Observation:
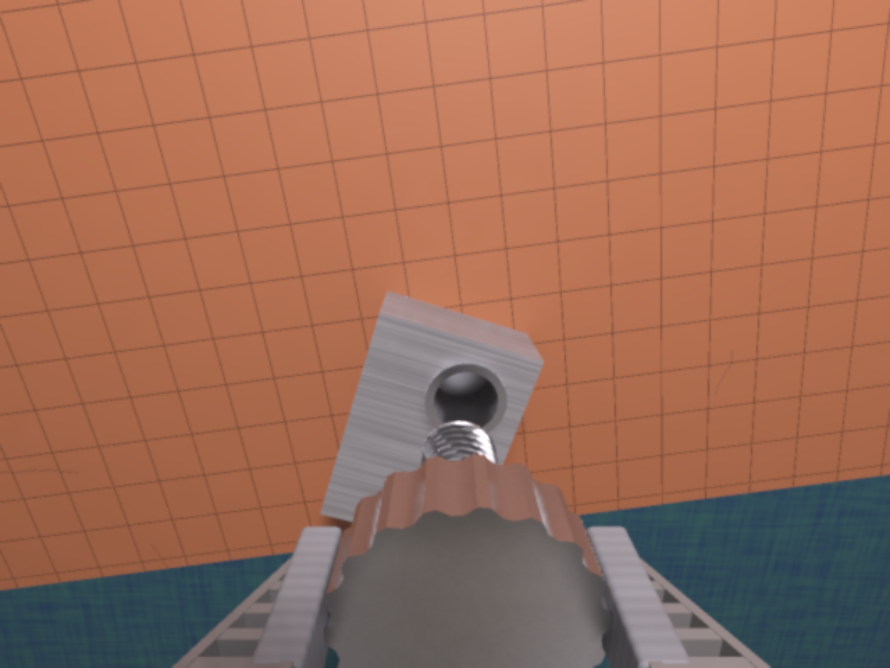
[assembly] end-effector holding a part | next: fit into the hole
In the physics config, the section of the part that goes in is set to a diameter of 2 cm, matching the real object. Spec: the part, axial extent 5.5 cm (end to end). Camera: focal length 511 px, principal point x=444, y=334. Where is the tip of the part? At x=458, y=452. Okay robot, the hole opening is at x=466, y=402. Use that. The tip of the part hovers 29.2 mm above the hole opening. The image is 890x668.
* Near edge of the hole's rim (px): x=462, y=372
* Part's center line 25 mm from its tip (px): x=461, y=512
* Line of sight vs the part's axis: 31°
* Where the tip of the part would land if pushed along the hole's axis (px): x=453, y=405
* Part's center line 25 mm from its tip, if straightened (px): x=465, y=510
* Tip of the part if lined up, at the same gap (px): x=473, y=448
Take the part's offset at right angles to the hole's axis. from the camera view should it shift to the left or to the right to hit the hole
to the right
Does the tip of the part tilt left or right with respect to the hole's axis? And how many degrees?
2° right
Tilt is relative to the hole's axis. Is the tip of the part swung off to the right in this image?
Yes.
